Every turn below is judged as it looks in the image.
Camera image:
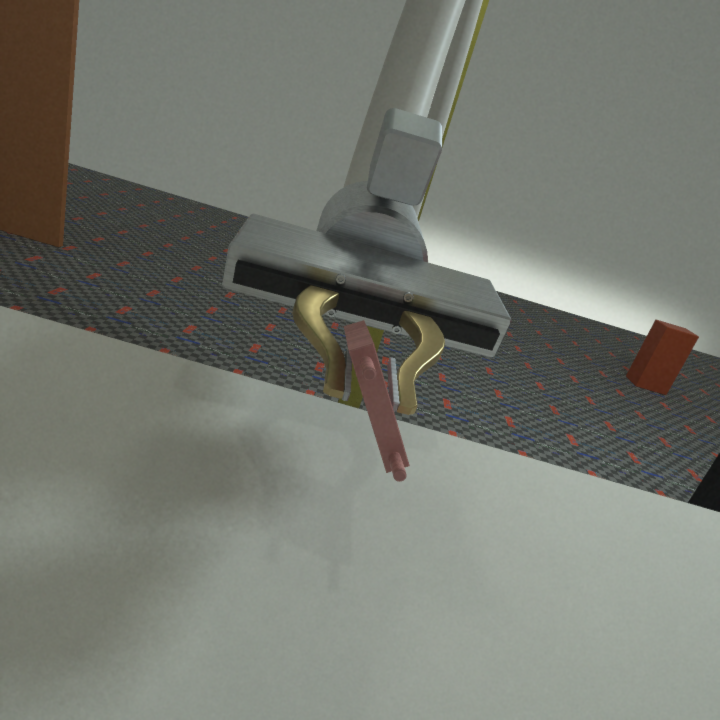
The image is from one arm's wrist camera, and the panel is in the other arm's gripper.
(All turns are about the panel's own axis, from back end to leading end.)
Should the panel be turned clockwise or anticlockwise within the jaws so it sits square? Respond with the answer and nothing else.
Clockwise
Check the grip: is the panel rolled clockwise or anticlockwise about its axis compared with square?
Anticlockwise
